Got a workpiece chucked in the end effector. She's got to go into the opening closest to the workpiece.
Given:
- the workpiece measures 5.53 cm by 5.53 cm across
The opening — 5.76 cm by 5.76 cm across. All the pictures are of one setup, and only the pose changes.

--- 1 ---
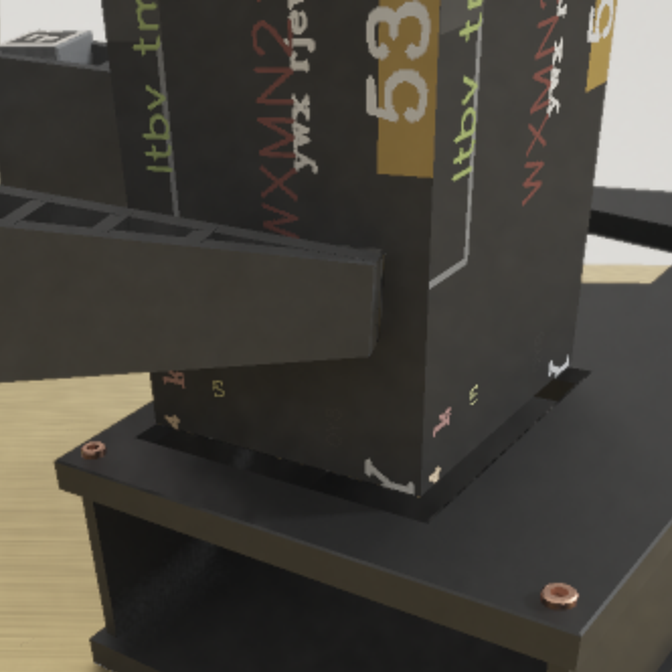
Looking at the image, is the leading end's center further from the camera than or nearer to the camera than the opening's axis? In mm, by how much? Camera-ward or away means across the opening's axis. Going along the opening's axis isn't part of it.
0.0 mm
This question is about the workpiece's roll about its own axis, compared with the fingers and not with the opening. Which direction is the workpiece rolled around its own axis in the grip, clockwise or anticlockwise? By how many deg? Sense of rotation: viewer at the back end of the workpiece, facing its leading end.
16 degrees clockwise
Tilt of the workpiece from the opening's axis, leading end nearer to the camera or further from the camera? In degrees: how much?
0 degrees
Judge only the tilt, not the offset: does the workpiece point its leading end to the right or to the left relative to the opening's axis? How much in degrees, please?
0 degrees
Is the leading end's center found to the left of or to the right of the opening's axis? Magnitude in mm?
0.0 mm
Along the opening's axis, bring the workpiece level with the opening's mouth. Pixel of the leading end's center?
(362, 404)
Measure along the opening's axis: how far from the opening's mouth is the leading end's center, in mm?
1.8 mm

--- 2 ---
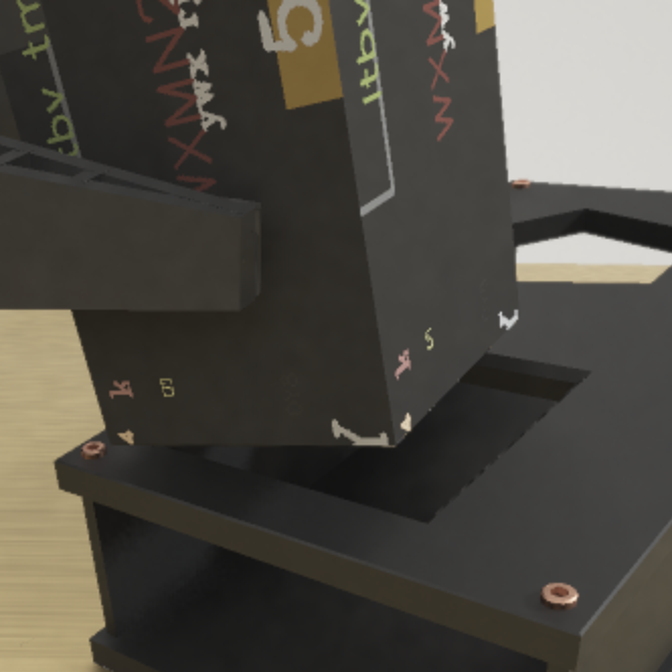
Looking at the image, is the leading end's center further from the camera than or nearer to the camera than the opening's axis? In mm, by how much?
5.7 mm nearer
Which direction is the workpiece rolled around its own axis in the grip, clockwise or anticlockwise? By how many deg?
0 degrees
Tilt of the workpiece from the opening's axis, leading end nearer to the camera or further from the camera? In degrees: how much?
6 degrees nearer
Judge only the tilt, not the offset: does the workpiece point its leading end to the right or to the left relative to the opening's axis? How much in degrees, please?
9 degrees right
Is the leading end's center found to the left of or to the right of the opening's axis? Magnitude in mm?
8.3 mm left
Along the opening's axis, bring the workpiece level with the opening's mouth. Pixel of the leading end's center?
(317, 420)
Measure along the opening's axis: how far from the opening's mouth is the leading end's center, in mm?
7.6 mm
